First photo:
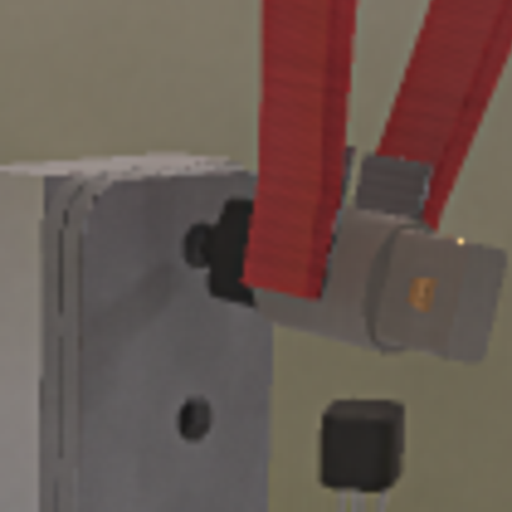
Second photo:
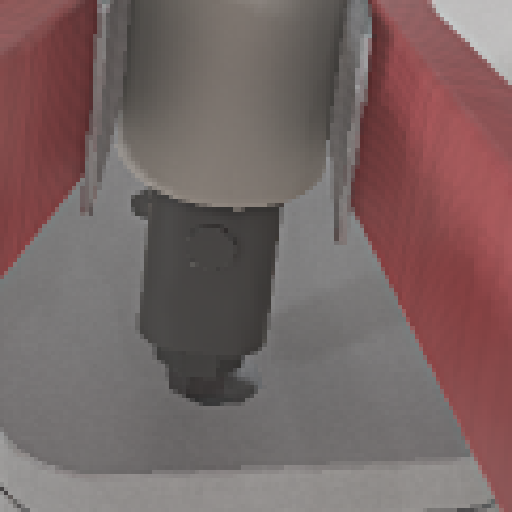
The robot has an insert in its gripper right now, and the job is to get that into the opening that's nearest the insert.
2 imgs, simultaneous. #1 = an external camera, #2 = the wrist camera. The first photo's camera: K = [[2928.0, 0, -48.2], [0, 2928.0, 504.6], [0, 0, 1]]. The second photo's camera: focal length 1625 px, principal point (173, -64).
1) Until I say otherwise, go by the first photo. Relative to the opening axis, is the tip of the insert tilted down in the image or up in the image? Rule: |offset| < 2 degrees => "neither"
Up

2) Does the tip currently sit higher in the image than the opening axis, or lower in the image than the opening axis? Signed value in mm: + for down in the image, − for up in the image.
-1

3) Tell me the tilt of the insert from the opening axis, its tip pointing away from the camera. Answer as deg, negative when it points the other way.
3

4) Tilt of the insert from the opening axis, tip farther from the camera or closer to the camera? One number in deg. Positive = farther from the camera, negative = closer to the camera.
3

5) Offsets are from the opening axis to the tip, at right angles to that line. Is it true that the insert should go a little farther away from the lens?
No

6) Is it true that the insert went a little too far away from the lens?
Yes

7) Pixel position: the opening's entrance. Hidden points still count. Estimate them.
(199, 245)

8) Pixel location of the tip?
(216, 244)

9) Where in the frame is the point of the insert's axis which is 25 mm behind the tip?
(295, 262)

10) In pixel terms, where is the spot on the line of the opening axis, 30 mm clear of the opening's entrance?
(300, 261)

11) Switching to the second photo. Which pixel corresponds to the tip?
(199, 354)

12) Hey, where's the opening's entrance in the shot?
(214, 377)

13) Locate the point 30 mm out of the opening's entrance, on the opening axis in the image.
(229, 122)

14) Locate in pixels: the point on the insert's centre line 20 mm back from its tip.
(218, 181)

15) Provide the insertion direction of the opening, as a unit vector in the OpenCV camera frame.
[-0.04, 0.94, 0.33]

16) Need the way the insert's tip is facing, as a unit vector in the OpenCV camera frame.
[-0.09, 0.96, 0.28]

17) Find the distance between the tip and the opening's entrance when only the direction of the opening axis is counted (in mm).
3

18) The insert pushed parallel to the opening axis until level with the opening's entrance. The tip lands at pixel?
(198, 380)

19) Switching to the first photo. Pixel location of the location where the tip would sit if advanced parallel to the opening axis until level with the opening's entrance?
(205, 243)
